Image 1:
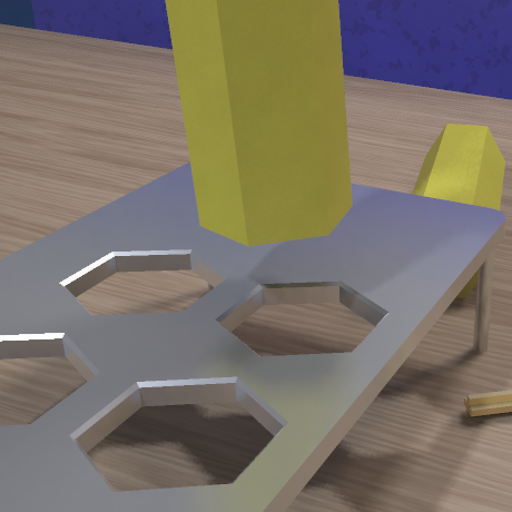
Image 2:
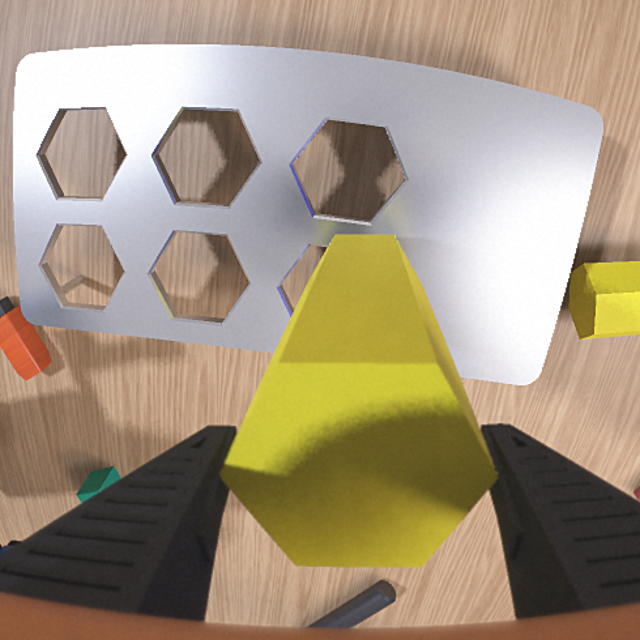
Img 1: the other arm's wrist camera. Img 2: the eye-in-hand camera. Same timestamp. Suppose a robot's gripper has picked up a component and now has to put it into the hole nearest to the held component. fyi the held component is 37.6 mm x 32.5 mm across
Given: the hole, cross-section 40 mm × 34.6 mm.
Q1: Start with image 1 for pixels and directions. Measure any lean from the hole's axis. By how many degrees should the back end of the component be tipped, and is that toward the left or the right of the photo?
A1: 4°, toward the right.
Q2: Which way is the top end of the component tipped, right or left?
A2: It's tipped left.
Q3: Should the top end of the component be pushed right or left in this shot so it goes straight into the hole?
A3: Right.
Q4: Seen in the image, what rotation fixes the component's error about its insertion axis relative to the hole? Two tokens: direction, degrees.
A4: clockwise 8
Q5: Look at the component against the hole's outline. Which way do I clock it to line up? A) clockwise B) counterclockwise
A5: A
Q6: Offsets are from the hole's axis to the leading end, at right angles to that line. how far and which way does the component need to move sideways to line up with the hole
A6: 5.3 mm right
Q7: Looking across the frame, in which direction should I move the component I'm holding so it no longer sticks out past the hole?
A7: To the right.
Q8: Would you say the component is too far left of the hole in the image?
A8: Yes
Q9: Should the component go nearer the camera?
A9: Yes
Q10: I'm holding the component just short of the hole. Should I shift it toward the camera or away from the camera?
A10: I should shift it toward the camera.
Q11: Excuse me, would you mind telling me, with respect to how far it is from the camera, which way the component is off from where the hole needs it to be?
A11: Too far from the camera
